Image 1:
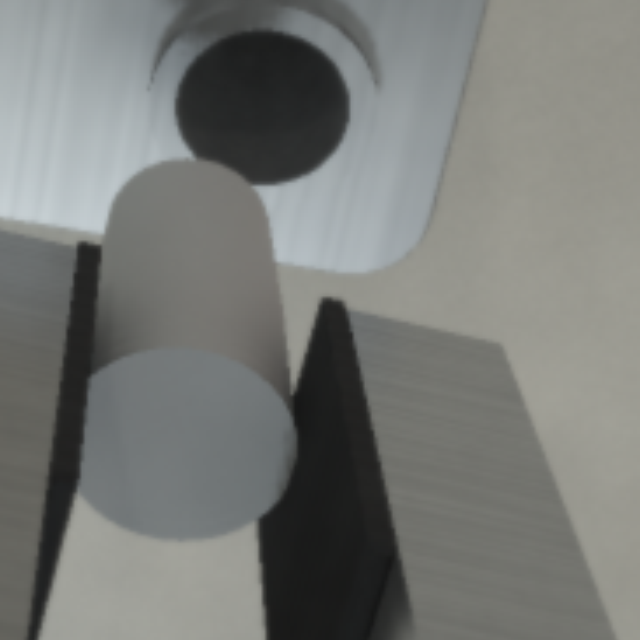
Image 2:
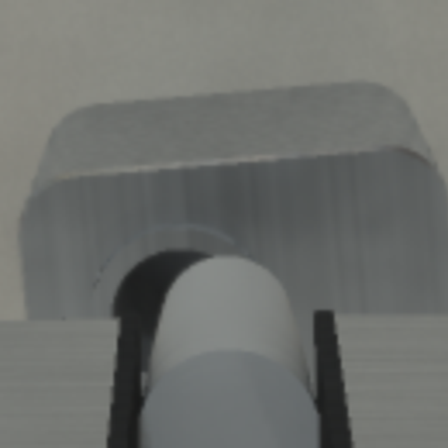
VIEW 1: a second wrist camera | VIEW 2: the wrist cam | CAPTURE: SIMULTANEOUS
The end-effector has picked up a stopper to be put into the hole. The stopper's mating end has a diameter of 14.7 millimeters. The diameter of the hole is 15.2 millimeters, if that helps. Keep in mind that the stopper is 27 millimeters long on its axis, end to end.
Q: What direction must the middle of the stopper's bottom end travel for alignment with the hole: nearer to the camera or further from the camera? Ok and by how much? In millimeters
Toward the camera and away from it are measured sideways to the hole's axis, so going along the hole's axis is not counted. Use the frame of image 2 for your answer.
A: 5.2 mm further
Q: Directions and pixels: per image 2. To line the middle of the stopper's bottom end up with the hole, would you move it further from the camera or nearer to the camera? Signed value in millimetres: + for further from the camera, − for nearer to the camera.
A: 5.2
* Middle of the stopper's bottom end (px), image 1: (188, 229)
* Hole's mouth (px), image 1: (262, 109)
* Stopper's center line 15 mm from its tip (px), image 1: (183, 340)
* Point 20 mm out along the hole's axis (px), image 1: (266, 231)
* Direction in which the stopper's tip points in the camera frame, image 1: [0.06, -0.38, 0.92]
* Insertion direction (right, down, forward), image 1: [0.06, -0.38, 0.92]
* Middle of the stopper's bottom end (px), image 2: (227, 319)
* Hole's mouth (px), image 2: (180, 316)
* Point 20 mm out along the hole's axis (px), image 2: (176, 393)
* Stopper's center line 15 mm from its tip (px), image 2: (228, 380)
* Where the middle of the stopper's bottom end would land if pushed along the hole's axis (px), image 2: (226, 271)
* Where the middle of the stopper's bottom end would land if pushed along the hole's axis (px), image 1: (192, 145)
